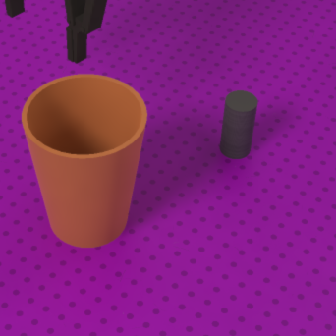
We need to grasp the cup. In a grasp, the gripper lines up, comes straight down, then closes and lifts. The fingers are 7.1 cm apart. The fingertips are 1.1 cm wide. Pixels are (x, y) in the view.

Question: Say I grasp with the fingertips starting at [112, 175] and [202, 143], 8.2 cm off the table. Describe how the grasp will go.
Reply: A finger hits the cup on the way in.
